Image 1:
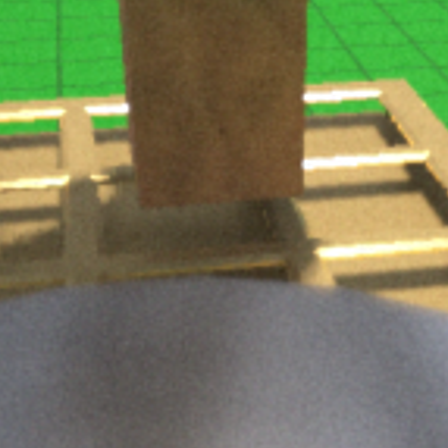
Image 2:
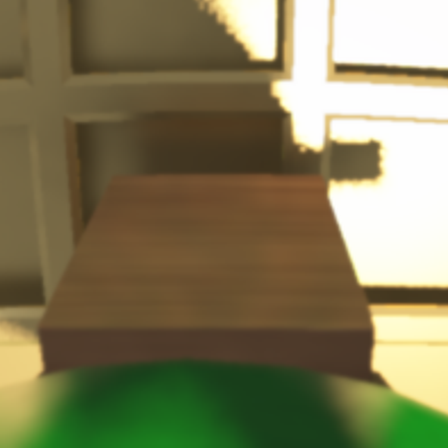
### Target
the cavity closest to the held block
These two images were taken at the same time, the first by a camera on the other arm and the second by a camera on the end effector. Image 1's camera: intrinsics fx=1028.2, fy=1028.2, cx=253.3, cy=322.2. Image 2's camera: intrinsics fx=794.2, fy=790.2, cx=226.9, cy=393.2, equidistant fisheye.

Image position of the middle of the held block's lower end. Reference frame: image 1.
(211, 168)
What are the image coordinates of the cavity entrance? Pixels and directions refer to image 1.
(182, 206)
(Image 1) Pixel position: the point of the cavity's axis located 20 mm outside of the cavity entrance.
(179, 136)
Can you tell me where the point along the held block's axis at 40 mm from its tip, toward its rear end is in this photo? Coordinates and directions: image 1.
(207, 23)
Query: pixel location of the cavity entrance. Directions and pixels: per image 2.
(180, 218)
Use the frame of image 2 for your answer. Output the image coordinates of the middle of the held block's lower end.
(218, 269)
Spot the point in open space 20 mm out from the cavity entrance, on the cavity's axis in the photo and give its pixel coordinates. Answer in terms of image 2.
(174, 252)
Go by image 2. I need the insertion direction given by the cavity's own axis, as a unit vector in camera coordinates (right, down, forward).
[0.00, -0.53, 0.85]
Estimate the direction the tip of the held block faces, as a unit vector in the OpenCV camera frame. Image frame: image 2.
[0.01, -0.53, 0.85]
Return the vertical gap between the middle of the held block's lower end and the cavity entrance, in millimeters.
6.8 mm
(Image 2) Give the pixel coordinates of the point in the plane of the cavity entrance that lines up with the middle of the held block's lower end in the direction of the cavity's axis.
(218, 257)
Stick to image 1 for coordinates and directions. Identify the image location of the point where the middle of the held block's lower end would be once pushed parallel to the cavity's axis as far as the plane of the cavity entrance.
(212, 190)
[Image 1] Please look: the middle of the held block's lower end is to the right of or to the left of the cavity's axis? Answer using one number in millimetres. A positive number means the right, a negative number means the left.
8.3
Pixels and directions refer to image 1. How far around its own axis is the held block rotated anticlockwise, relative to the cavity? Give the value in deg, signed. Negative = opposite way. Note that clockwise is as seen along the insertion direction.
0.0
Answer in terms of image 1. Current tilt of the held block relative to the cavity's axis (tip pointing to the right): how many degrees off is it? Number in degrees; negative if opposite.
0.4
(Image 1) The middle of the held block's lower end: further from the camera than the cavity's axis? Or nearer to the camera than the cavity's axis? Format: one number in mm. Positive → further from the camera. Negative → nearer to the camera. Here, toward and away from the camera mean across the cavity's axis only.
9.2
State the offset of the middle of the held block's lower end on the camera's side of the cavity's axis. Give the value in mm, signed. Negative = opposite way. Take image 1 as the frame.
-9.2
